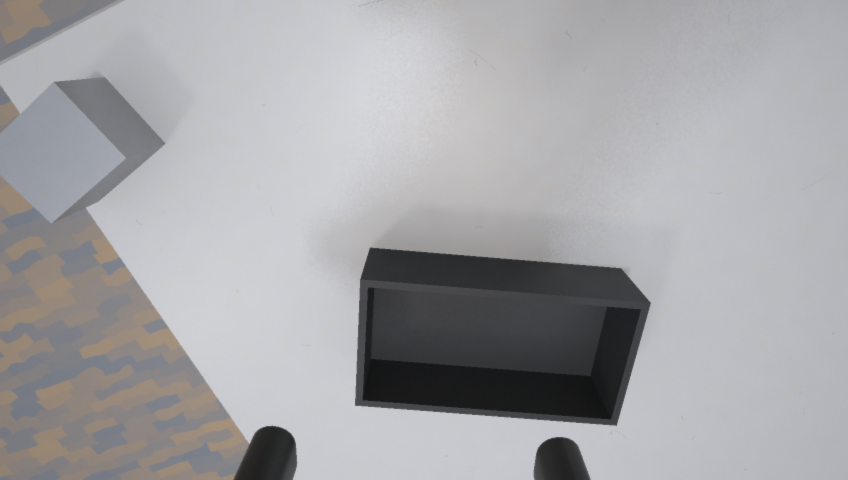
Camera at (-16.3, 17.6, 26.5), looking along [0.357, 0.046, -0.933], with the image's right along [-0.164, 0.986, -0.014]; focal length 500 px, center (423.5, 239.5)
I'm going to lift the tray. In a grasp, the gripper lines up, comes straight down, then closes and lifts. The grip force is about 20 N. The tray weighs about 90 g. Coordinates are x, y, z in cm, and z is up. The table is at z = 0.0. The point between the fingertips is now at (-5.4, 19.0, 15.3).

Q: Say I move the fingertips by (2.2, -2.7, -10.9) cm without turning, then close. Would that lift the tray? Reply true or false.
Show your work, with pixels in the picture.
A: Open fingertips: (295, 314) and (430, 319)
Their height above the table: 4.4 cm
Way in: clear.
Between the pads: nothing. They close 0.2 cm short of it.
Answer: false
